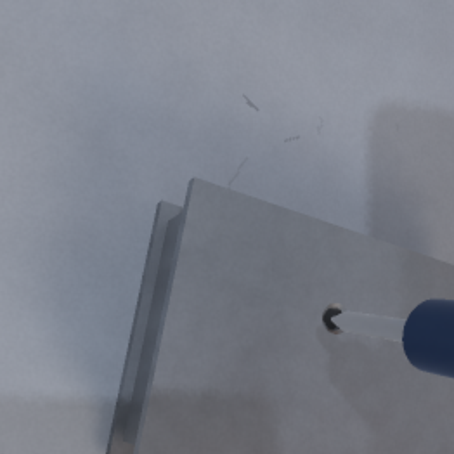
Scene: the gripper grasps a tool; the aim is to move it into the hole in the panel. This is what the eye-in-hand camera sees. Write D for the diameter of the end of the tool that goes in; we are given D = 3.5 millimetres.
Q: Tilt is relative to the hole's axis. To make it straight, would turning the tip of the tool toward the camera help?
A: Yes
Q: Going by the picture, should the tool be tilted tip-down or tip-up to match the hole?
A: tip-down
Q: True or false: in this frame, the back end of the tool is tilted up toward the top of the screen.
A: False
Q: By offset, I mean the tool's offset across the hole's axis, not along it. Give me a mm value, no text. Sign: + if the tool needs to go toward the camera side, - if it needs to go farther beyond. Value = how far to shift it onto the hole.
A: -6
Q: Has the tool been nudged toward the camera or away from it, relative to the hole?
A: Toward it
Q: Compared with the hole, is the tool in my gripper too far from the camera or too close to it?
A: It's too close to the camera.
